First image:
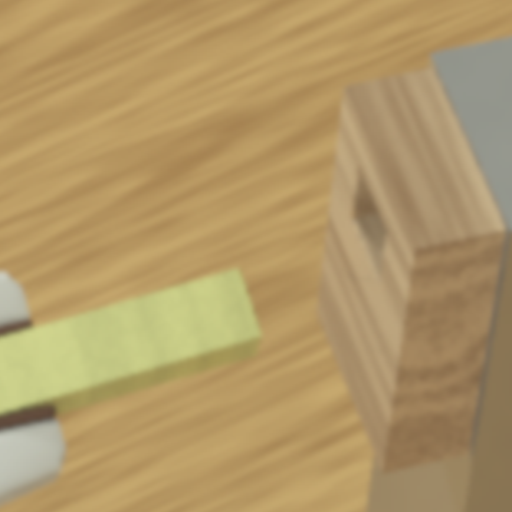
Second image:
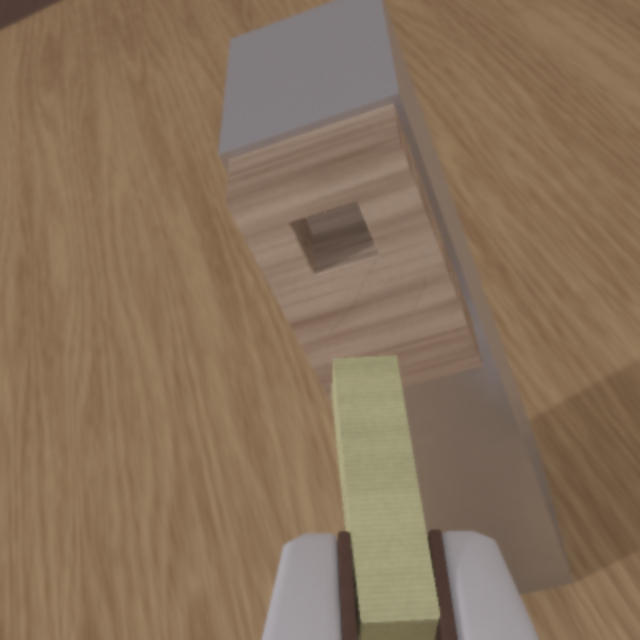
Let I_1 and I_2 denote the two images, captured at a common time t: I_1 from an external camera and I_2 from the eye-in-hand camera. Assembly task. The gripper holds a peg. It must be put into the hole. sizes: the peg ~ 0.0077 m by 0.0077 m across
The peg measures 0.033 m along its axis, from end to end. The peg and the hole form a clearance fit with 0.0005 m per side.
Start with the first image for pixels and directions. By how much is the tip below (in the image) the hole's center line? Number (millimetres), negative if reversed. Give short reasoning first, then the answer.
Tip at (248, 311), hole at (368, 224)
Gap along the axis ≈ 11.9 mm
Pushed straight in, it lands at (355, 288)
Its miss has a component of 60.2 px down in the image
Scale that way ≈ 9.59 px/mm
Offset = 60.2 / 9.59 = 6.3 mm
Answer: 6.3
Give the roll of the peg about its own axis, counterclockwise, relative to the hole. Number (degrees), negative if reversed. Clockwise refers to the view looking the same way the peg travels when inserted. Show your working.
Across its tip, its midline runs from (237, 278) to (260, 345)
Matched to the hole, that would run from (237, 284) to (260, 340)
So it's rolled about 20° clockwise
Answer: -20
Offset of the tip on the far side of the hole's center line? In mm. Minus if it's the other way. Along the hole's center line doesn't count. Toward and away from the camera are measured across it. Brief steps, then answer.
The first image: tip at (248, 311), hole at (368, 224)
The second image: tip at (363, 376), hole at (335, 240)
Let g be the gap along the axis, d the offset away from the first image's camera, and s the offset downward in the first image
s ≈ 6.3 mm
In the first image it looks 14.3 mm out along the axis: 0.96 g + 0.27 d = 14.3
In the second image it looks 17.0 mm out along the axis: 0.6 g + 0.75 d + 0.26 s = 17.0
Solving: g = 11.8 mm, d = 11.1 mm
Answer: 11.1
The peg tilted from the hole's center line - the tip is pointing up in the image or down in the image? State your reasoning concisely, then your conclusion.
Tip at (248, 311)
20 mm back along its center line: (68, 364)
If it were straight, that would be at (68, 351)
The difference has a component of 13.8 px down in the image
At about 9.62 px/mm, that's 13.8 / 9.62 = 1.4 mm
Its back end leans asin(1.4 / 20) = 4° that way, so its tip points up in the image
Answer: up
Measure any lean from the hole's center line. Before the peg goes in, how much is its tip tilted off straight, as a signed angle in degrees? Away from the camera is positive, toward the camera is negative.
-5°
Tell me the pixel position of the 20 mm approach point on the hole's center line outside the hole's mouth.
(186, 263)
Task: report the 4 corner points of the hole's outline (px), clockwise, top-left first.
(358, 166), (386, 230), (378, 282), (351, 218)
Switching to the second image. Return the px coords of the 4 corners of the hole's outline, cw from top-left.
(289, 224), (357, 202), (379, 255), (314, 275)
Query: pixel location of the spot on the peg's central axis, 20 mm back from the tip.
(382, 520)
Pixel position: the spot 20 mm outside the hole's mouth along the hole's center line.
(342, 350)
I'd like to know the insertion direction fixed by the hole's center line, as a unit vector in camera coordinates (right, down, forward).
[0.00, -0.63, 0.78]
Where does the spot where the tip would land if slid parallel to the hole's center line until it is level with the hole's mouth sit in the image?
(357, 312)
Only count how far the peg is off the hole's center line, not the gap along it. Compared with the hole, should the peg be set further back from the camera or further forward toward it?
Further forward
